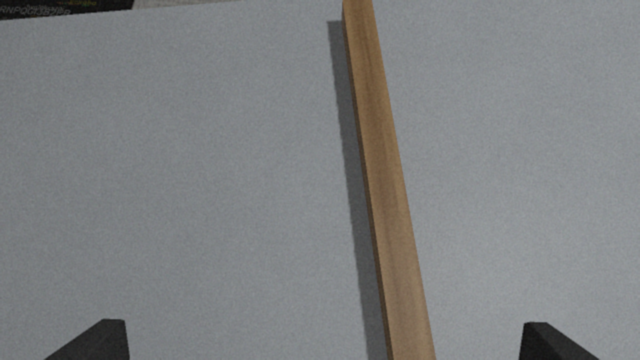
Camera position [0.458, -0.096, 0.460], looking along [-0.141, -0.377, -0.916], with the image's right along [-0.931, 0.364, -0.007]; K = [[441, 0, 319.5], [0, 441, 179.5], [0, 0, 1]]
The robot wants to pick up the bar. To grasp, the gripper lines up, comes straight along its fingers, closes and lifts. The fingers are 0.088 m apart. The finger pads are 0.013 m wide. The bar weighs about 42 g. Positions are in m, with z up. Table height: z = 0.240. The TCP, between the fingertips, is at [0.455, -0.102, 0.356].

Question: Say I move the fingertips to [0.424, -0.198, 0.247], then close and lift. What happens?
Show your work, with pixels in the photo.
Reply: Open fingertips: [230, 156] and [392, 157]
Their height above the table: 0.007 m
Way in: a finger hits the bar at [398, 175].
Answer: A finger hits the bar on the way in.

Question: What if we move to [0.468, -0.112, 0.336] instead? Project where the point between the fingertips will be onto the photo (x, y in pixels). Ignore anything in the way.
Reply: [266, 325]
